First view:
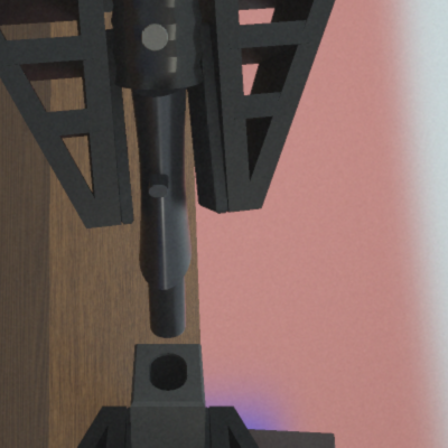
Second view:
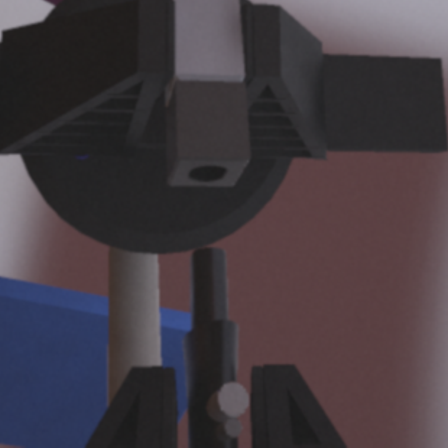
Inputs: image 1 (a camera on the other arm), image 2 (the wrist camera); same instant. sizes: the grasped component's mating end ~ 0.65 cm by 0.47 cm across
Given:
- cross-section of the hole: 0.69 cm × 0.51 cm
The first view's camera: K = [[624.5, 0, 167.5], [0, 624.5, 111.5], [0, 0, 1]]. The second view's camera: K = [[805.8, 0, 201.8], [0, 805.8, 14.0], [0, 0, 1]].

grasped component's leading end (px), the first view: (168, 323)
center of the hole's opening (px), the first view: (167, 371)
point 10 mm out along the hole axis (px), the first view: (167, 313)
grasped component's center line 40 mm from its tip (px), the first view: (157, 22)
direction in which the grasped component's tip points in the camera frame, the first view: [0.03, 0.96, 0.28]
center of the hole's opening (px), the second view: (207, 173)
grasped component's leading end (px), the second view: (207, 254)
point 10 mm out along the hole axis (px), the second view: (210, 245)
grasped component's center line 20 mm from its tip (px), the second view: (211, 413)
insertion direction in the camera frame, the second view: [-0.04, -0.87, 0.49]
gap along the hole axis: 10.6 mm
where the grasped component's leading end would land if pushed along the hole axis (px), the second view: (204, 180)
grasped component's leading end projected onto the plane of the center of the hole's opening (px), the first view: (168, 385)
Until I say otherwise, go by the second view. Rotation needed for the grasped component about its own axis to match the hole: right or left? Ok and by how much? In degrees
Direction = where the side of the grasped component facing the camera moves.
left, 2 degrees
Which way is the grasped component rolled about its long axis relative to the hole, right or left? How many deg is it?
right, 2 degrees
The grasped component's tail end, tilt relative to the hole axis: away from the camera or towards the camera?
towards
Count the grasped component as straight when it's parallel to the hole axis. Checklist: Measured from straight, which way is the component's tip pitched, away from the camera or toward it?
The tip is pitched 4° away from the camera.
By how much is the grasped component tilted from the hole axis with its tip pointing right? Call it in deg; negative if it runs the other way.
1
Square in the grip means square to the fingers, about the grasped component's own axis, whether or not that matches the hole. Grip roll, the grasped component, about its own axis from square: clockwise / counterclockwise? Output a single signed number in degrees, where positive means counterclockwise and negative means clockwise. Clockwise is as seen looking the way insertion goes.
-12
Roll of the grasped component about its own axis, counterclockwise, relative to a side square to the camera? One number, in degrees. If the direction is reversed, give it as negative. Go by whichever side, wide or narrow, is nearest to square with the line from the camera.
-11
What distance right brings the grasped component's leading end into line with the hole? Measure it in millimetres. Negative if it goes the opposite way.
0.5
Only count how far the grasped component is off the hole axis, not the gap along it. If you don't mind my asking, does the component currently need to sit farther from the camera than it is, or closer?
closer
